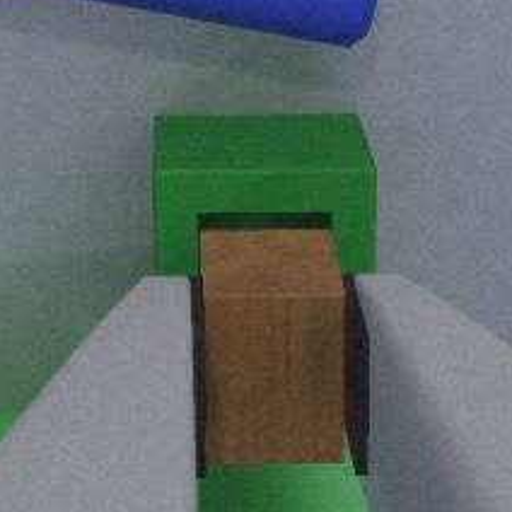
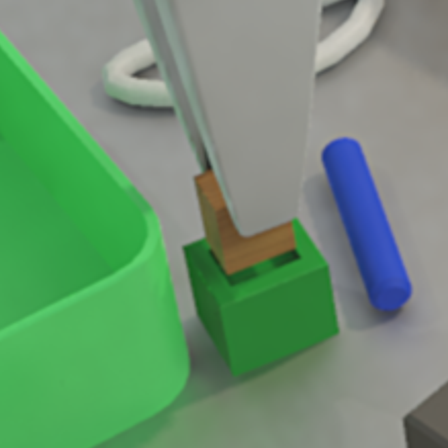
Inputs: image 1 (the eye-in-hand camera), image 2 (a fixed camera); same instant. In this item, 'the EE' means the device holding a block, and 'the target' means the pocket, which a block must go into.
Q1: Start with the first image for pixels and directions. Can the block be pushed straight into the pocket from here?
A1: Yes. It's lined up and straight, so guide it straight in.
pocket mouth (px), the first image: (264, 293)
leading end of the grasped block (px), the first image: (265, 308)
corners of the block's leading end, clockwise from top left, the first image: (200, 230), (329, 228), (328, 384), (201, 385)
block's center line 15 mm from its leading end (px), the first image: (271, 361)
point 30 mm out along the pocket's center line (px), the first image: (279, 404)
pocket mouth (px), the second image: (254, 254)
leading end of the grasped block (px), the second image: (250, 243)
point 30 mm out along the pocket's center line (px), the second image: (236, 157)
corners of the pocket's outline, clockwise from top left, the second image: (207, 249), (278, 221), (302, 258), (230, 287)
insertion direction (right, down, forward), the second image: [0.09, 0.74, 0.66]
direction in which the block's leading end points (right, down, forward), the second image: [0.09, 0.74, 0.66]
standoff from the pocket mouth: 3.4 mm
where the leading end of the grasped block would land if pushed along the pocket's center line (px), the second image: (252, 254)
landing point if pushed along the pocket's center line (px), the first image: (263, 297)
